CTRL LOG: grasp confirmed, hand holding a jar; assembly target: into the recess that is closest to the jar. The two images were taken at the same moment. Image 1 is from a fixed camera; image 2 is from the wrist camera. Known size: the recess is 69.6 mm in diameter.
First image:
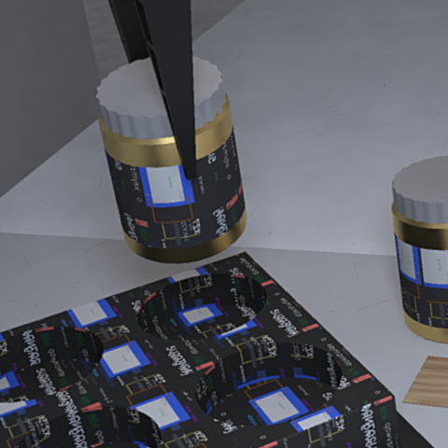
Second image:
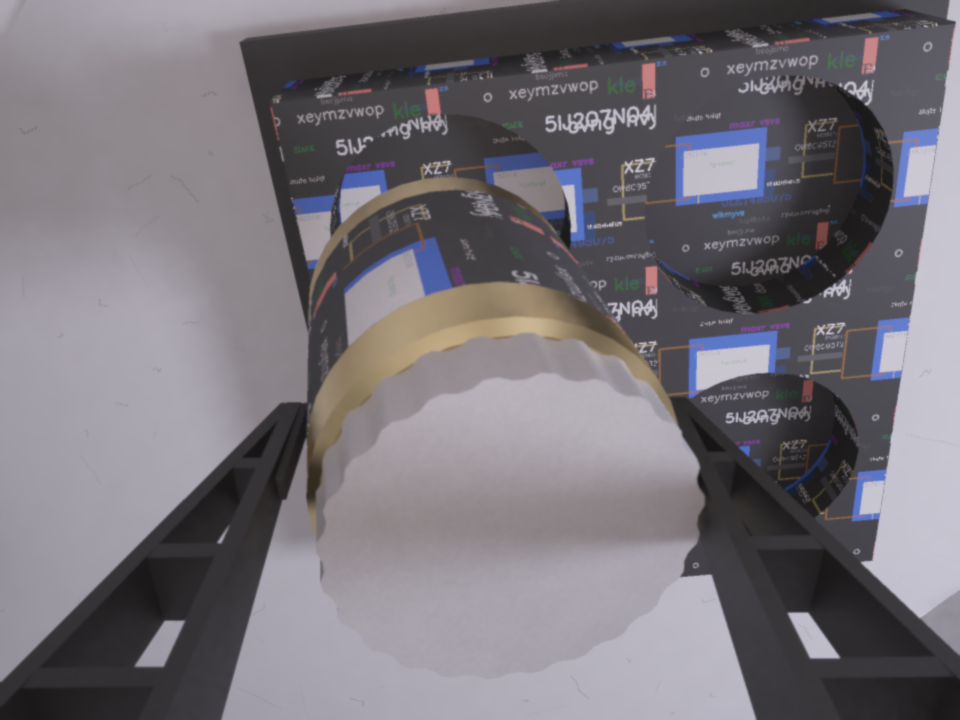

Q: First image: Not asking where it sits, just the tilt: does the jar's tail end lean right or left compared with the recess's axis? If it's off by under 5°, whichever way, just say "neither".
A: neither

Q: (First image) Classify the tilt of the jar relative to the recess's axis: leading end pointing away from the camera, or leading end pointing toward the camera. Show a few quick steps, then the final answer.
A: Leading end at (186, 228)
50 mm back along its center line: (171, 146)
If it were straight, that would be at (168, 139)
The difference has a component of 6.1 px toward the camera
At about 0.73 px/mm, that's 6.1 / 0.73 = 8.4 mm
Its tail end leans asin(8.4 / 50) = 10° that way, so its leading end points away from the camera
=> Away

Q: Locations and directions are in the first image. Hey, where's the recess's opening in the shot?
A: (201, 305)

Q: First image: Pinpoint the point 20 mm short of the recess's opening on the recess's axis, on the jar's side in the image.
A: (195, 272)

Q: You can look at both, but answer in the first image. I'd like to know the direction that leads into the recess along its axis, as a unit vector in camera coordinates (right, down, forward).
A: [0.11, 0.89, 0.43]

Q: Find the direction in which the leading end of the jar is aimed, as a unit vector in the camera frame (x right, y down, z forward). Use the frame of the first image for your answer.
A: [0.07, 0.81, 0.58]

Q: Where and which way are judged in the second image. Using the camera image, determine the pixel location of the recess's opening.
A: (450, 236)

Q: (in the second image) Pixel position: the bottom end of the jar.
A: (443, 303)

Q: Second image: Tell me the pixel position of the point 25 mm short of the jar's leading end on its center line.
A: (458, 353)

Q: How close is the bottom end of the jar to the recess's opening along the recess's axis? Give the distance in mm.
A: 45.5 mm

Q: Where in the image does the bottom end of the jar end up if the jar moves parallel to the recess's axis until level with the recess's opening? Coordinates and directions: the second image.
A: (448, 236)

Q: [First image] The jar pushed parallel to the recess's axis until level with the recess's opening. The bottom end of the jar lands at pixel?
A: (201, 304)
